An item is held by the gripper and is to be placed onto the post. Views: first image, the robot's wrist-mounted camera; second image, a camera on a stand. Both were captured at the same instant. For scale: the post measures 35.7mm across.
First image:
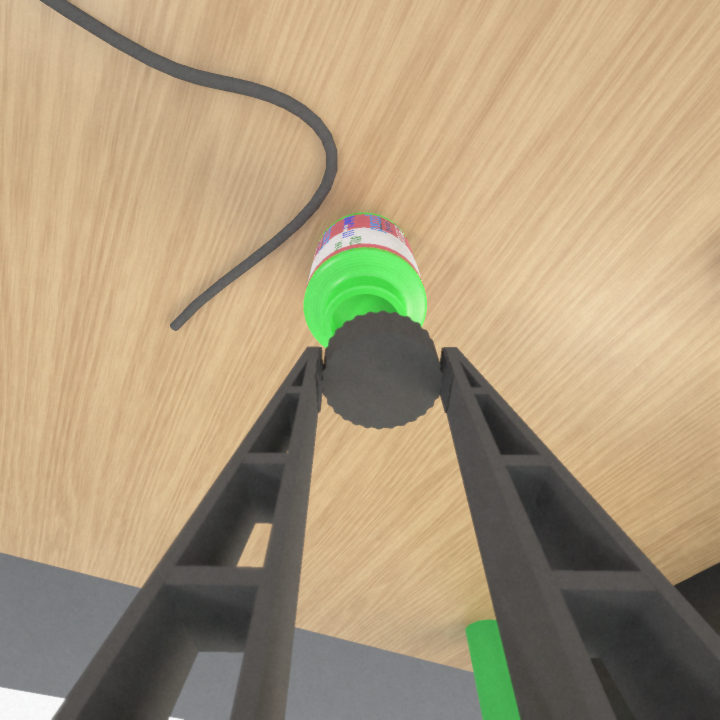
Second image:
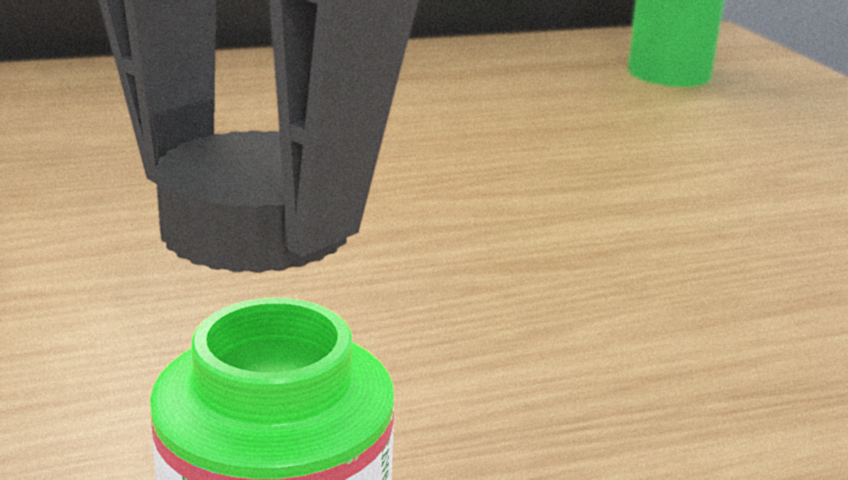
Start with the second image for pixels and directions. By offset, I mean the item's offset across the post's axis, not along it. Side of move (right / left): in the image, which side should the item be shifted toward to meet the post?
Right

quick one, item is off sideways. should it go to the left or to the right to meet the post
to the right

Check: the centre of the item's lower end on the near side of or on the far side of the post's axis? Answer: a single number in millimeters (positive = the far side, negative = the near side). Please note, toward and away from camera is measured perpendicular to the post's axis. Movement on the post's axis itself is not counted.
4
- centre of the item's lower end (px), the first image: [379, 360]
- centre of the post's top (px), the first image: [365, 326]
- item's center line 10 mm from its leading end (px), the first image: [381, 376]
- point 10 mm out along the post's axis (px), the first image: [365, 338]
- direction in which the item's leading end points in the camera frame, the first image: [0.02, -0.56, 0.83]
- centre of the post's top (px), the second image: [272, 336]
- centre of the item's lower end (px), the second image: [257, 227]
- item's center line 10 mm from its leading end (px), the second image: [255, 185]
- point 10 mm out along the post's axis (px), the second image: [271, 297]
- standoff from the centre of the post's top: 25 mm
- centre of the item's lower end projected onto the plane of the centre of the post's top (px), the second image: [259, 327]
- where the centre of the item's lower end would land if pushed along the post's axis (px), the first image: [377, 327]

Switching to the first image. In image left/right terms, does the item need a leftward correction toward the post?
Yes

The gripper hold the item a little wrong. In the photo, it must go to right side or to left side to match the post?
Left side
